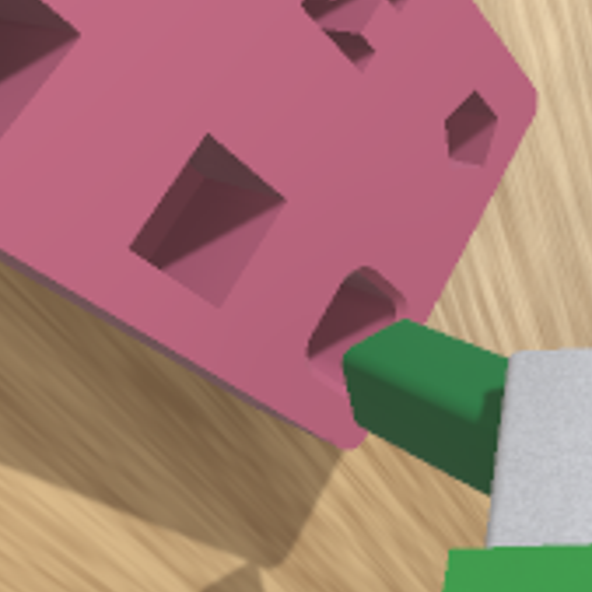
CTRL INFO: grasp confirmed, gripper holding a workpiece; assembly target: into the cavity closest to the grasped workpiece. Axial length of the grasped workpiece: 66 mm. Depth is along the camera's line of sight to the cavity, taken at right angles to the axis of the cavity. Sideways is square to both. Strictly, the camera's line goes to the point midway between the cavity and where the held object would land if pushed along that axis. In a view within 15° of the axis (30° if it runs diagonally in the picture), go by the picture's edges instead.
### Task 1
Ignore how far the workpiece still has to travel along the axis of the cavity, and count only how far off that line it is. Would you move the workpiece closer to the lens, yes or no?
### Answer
No

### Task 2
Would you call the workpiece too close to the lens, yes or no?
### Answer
Yes

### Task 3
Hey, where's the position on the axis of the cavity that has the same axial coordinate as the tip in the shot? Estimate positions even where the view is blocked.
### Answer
(438, 362)

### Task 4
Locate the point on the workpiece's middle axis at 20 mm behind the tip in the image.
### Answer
(452, 403)

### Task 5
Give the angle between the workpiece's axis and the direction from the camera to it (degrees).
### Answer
41

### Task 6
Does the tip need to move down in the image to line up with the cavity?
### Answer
No

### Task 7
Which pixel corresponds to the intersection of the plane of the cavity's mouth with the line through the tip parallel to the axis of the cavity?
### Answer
(303, 340)

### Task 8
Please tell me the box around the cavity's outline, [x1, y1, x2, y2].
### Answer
[305, 267, 409, 397]

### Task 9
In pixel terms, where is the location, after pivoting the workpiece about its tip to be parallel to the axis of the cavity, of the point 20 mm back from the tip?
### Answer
(465, 404)

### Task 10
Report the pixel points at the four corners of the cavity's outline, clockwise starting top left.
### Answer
(357, 267), (409, 310), (362, 397), (305, 359)

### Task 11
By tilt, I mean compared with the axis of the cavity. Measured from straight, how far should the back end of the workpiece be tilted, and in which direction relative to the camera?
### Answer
10°, away from the camera

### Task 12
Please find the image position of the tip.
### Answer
(383, 371)

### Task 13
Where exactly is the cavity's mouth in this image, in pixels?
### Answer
(360, 333)
